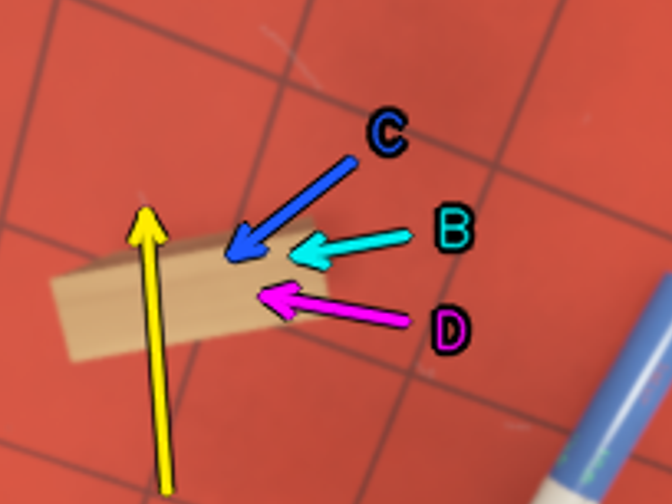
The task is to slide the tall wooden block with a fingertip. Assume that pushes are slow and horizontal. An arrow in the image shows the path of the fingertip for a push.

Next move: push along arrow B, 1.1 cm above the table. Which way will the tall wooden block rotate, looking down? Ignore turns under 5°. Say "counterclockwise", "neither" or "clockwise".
neither
